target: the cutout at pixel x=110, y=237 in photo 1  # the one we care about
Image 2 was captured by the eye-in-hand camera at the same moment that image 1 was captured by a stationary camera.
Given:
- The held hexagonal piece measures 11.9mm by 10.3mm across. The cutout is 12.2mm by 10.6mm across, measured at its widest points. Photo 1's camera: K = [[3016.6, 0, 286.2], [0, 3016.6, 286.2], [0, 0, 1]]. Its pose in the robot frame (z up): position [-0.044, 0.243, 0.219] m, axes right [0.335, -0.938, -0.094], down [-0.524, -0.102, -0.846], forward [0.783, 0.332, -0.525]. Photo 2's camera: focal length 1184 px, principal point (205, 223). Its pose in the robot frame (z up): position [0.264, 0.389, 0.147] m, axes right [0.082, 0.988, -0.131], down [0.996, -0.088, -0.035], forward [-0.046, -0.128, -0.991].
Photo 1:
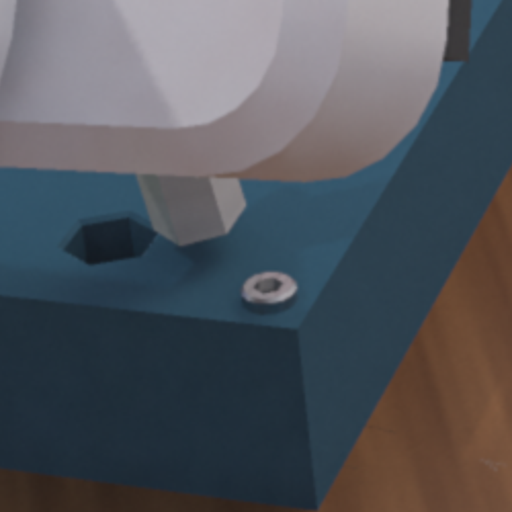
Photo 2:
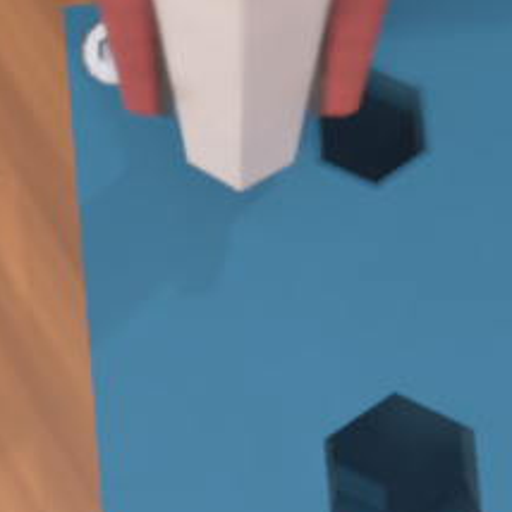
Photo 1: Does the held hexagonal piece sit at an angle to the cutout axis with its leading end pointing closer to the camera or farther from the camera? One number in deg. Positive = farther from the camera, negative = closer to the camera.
3.0
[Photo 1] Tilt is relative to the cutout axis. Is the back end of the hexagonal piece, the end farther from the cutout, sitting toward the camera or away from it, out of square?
Toward the camera
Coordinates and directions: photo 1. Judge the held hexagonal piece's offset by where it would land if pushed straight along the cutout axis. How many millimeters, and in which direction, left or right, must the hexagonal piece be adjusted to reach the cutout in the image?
11.5 mm, left
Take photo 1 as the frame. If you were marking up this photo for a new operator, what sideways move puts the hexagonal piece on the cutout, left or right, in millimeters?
Left, 11.5 mm
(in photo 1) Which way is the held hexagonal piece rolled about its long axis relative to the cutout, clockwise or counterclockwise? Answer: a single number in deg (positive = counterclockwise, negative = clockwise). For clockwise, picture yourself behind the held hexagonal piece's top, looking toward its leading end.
-4.8
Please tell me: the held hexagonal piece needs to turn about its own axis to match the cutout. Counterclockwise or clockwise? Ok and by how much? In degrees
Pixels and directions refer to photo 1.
Counterclockwise, 4.8°
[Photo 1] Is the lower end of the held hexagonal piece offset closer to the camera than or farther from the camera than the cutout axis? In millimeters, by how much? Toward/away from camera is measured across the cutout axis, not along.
Closer, 5.4 mm
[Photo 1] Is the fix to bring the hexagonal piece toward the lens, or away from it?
Away from the lens, 5.4 mm.
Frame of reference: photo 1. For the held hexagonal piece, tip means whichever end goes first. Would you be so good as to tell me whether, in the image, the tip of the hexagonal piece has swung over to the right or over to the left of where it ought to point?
It has swung 8.6° over to the right.
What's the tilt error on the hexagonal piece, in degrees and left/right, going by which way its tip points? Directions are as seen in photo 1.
8.6° right
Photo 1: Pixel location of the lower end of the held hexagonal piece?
(199, 217)
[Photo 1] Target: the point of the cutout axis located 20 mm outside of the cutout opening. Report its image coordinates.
(89, 98)
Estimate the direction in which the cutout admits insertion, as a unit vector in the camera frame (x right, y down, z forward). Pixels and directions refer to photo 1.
[0.09, 0.85, 0.53]
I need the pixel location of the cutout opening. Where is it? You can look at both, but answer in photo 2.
(370, 123)
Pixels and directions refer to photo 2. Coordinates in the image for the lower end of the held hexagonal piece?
(240, 132)
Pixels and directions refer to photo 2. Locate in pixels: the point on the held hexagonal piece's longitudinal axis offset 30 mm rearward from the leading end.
(241, 37)
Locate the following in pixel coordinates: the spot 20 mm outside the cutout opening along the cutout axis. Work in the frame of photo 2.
(372, 95)
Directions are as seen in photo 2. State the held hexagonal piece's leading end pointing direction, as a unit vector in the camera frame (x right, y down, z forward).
[0.03, 0.15, 0.99]
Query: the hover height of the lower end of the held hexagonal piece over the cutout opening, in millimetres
4.3 mm
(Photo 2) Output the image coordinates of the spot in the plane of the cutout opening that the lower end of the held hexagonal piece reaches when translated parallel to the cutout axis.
(245, 136)
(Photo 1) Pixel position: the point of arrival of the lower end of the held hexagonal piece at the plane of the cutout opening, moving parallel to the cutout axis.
(203, 247)
